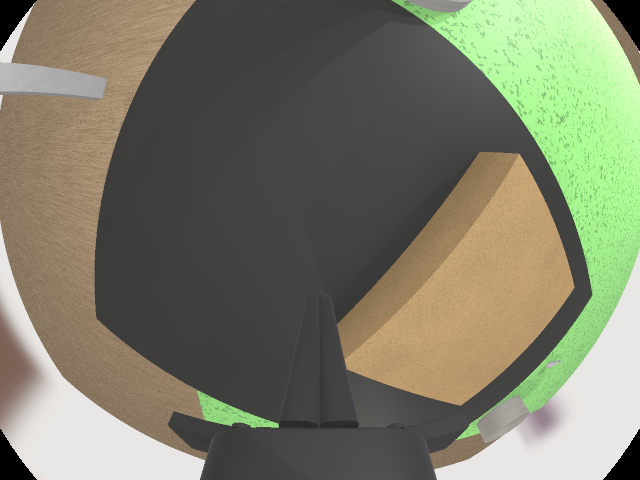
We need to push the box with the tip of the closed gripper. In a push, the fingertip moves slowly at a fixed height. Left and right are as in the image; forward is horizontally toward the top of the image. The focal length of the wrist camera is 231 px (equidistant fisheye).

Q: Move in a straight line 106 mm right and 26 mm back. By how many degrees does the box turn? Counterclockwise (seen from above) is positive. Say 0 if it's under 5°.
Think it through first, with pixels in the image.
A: The push goes from (318, 296) to (466, 318).
In the image, it goes mostly right.
The center of mass is at (482, 311). Projected to the push's height, it's at (491, 321).
The push's line passes through the center of mass.
Pushing right, through the center of mass, slides it with almost no turn.
Answer: 0
